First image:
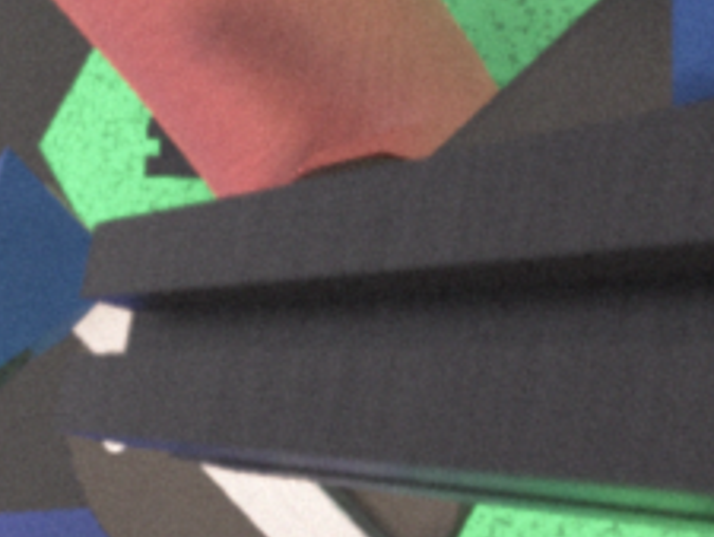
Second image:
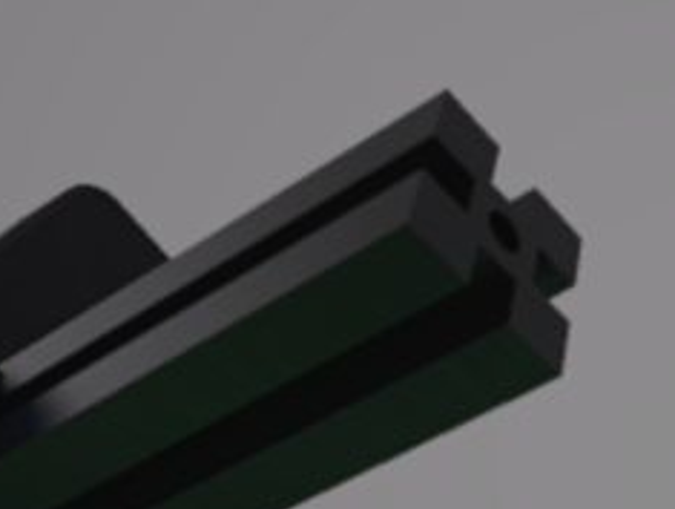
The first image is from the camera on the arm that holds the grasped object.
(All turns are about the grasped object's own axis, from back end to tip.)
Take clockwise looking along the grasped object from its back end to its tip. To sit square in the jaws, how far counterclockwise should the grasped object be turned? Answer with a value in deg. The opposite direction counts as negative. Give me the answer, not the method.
13

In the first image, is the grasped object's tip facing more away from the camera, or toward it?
away

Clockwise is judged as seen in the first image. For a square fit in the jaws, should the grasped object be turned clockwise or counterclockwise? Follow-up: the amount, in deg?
counterclockwise, 13 deg
